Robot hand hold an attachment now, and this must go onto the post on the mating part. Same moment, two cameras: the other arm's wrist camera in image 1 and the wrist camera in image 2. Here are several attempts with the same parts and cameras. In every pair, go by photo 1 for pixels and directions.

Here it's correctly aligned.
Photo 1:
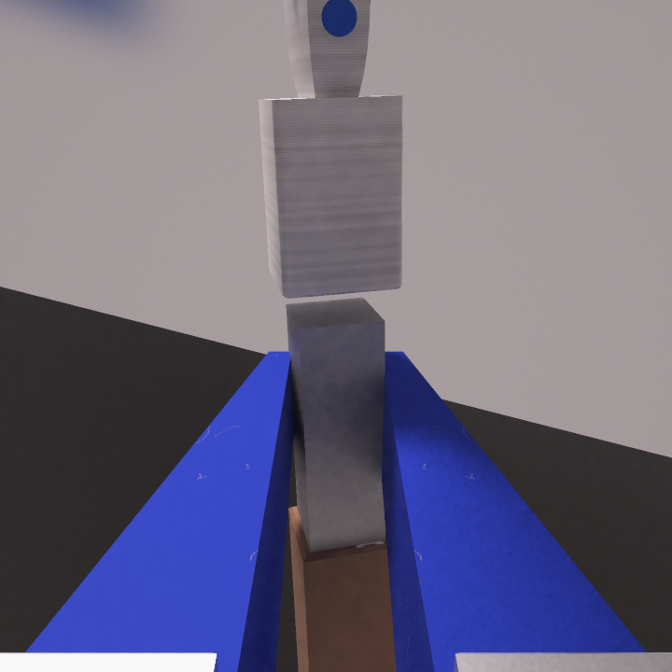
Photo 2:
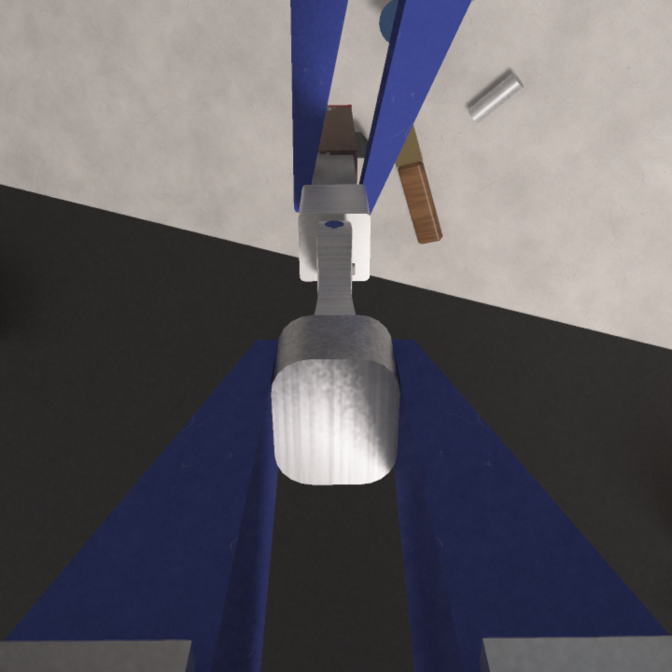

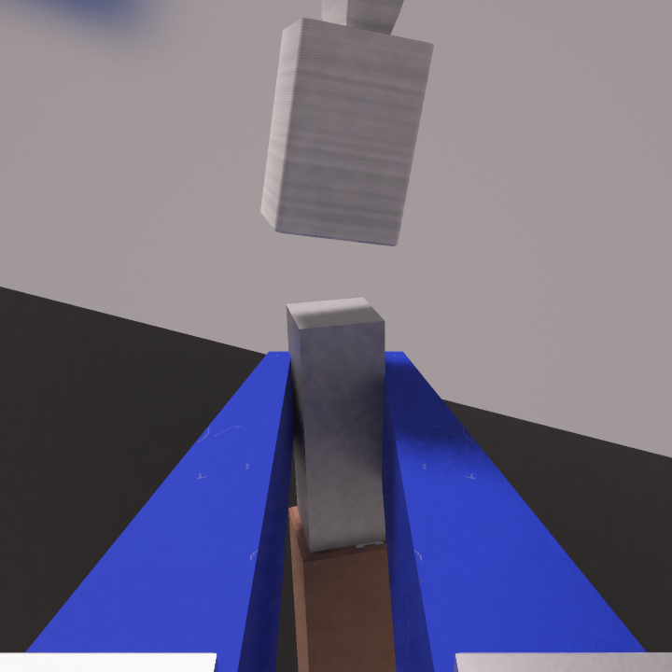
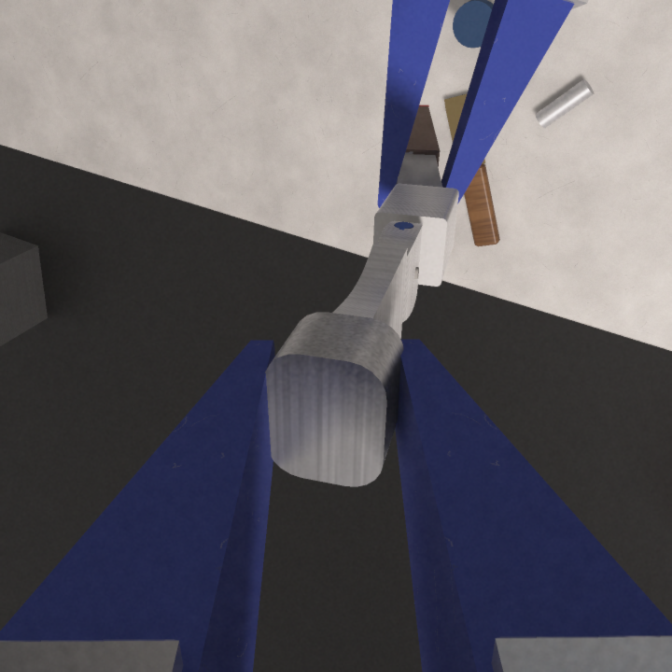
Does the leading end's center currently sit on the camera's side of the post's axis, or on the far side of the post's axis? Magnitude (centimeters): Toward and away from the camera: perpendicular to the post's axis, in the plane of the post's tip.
camera's side, 0.17 cm
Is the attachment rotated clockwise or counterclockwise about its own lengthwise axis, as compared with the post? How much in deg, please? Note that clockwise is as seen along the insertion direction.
0 degrees
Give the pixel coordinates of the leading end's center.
[325, 229]
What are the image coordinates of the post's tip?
[333, 312]

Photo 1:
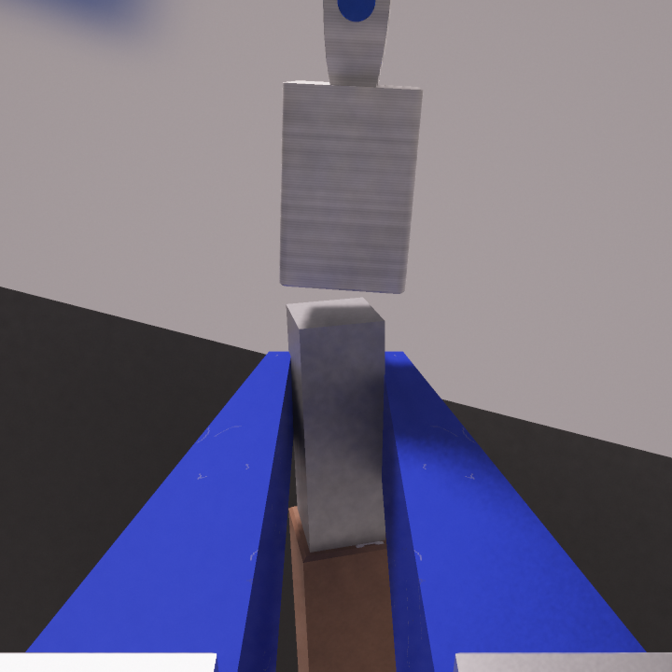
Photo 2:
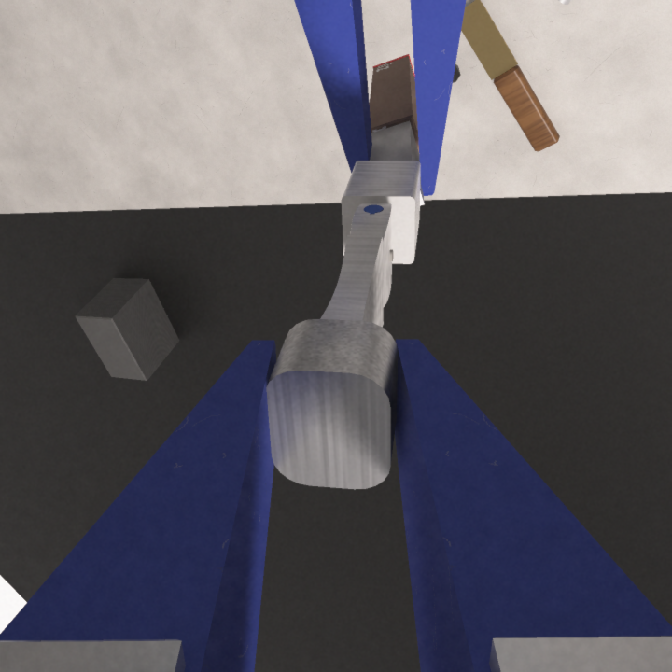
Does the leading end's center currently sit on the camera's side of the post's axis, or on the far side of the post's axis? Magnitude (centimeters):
camera's side, 0.26 cm
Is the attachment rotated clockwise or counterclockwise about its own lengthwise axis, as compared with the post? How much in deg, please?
clockwise, 17 degrees
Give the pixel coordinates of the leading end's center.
[345, 273]
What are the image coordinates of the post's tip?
[333, 312]

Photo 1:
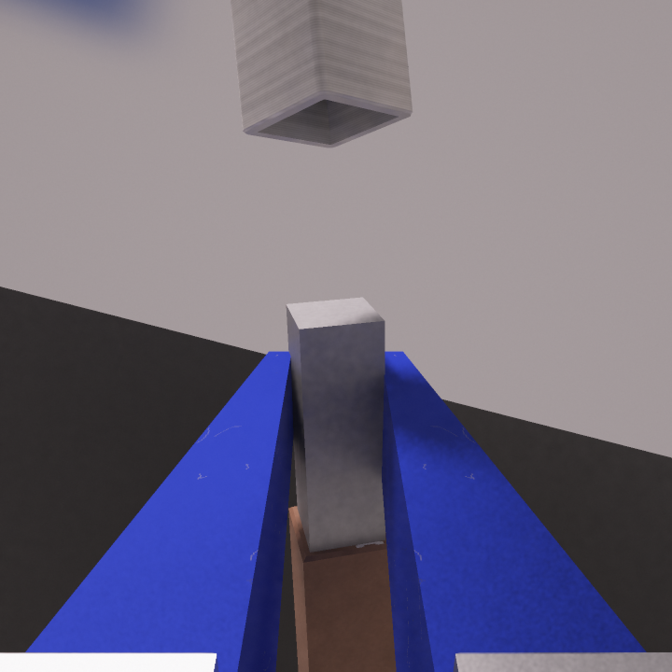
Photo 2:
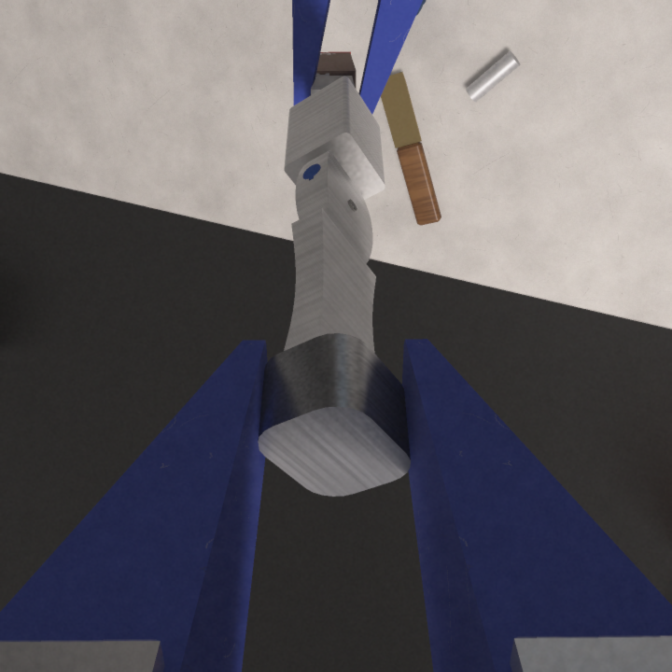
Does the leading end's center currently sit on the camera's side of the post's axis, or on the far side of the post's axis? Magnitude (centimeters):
camera's side, 0.23 cm
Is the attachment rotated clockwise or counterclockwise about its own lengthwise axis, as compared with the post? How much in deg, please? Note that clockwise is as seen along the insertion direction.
counterclockwise, 32 degrees
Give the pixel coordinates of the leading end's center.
[327, 124]
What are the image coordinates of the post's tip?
[333, 312]

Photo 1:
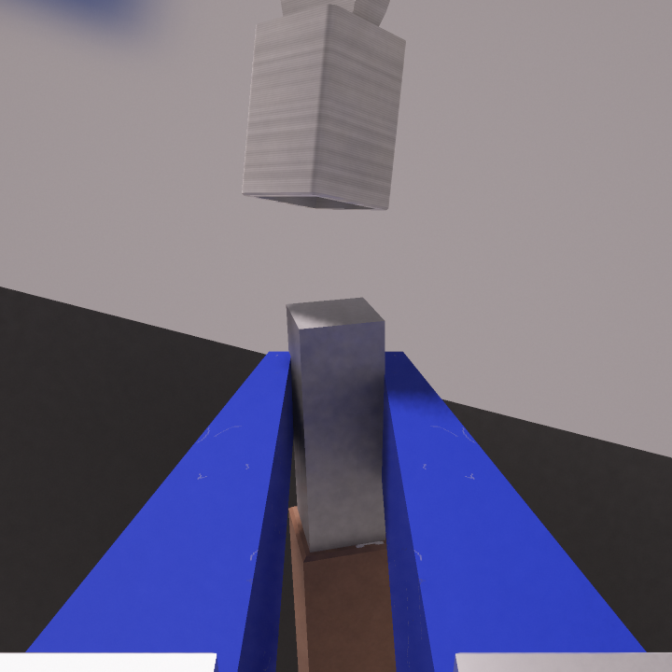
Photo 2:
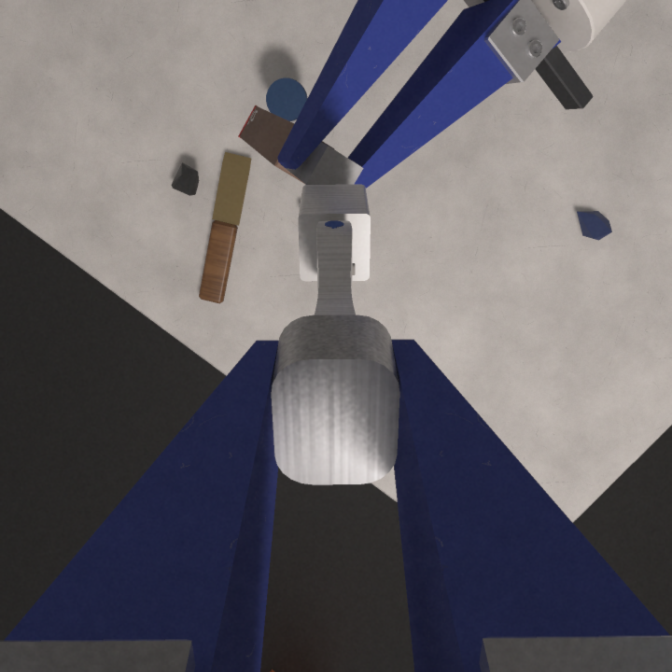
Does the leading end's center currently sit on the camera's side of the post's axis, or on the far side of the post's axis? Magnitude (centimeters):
far side, 0.82 cm
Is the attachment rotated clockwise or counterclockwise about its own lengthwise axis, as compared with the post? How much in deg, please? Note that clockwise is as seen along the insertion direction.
counterclockwise, 33 degrees
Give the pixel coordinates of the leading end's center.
[315, 202]
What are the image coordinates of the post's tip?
[333, 312]

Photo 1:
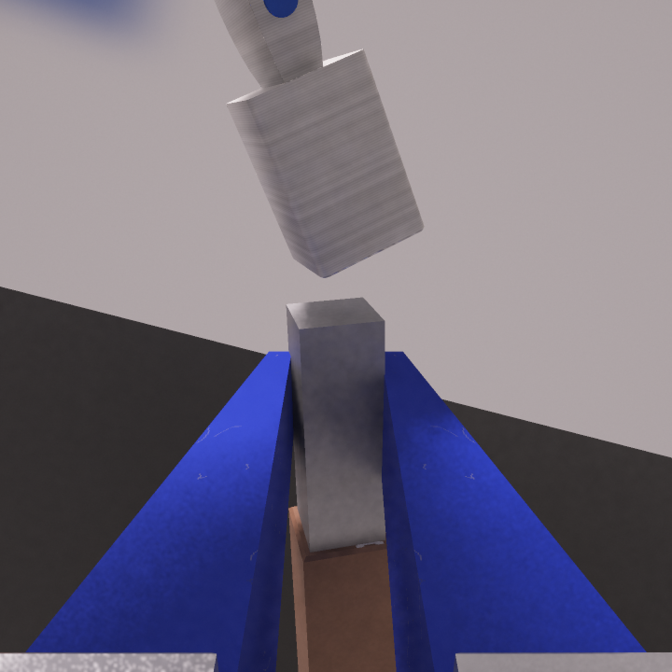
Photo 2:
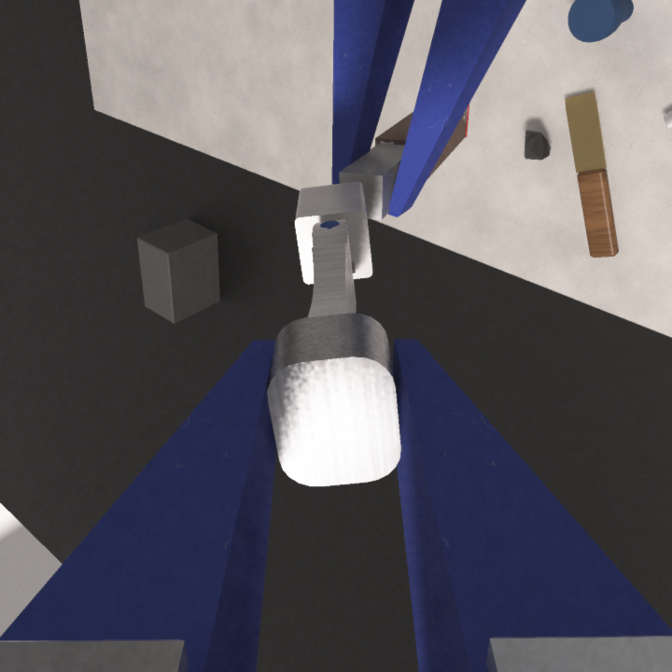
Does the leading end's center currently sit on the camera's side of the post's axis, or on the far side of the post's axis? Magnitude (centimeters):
far side, 0.37 cm
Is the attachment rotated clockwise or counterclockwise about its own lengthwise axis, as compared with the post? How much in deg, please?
counterclockwise, 6 degrees
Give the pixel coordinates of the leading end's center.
[355, 244]
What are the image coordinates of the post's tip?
[333, 312]
